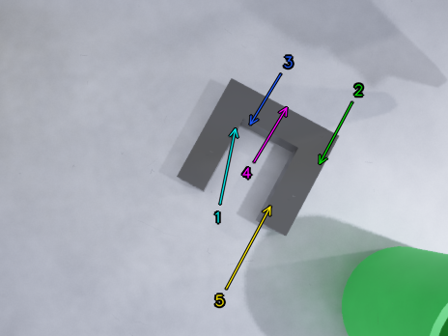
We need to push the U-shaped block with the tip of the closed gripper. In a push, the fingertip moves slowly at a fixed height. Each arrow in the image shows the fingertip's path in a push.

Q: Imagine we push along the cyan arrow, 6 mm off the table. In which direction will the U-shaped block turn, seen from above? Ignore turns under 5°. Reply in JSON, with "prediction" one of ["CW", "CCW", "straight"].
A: {"prediction": "CW"}
